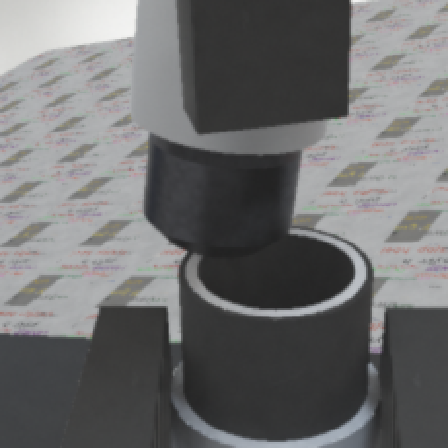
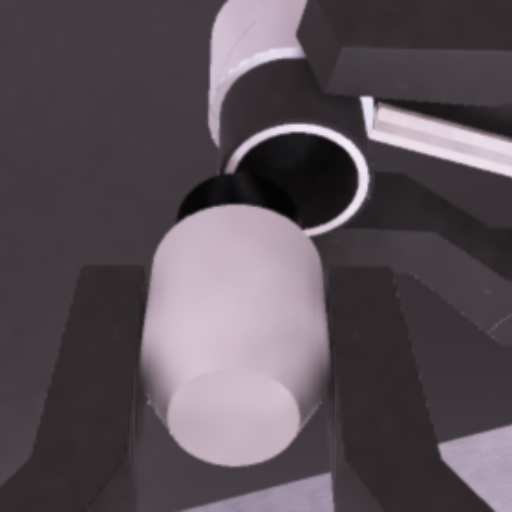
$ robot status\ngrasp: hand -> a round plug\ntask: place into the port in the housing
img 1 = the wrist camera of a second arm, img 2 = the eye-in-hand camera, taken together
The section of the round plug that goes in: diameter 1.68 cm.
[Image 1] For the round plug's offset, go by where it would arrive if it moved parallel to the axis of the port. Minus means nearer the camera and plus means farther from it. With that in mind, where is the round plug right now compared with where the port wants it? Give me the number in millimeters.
+6 mm
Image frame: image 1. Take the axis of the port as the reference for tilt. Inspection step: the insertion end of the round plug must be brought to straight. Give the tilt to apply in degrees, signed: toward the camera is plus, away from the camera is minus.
-3°
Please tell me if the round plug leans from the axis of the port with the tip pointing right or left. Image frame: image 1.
left
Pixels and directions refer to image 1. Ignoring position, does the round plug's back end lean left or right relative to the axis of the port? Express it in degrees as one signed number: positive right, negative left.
+7
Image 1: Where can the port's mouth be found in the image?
[275, 269]
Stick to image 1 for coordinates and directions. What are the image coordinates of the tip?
[215, 234]
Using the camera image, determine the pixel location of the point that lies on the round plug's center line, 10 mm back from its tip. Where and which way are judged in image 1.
[224, 152]
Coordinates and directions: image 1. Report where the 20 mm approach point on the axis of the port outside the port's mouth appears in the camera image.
[276, 94]
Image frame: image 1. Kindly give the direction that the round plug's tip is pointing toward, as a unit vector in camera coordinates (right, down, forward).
[-0.11, 0.91, 0.40]
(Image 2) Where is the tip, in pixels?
[238, 215]
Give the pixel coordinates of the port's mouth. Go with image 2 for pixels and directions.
[295, 182]
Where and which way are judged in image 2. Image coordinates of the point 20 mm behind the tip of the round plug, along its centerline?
[236, 306]
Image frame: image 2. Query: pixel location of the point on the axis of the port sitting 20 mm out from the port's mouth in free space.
[303, 287]
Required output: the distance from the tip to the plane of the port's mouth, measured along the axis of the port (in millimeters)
1
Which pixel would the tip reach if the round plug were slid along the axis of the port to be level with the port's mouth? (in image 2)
[238, 211]
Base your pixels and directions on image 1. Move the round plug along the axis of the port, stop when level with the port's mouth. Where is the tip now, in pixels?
[215, 241]
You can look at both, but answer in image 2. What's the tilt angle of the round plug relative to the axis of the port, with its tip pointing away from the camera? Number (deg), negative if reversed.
+7
